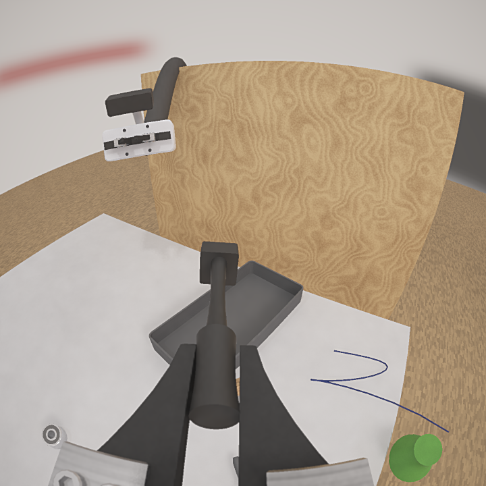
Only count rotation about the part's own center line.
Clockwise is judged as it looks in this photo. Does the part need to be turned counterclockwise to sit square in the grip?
yes
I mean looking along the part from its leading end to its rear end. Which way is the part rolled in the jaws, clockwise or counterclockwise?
counterclockwise
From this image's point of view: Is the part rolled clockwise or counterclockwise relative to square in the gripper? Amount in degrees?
clockwise, 6 degrees
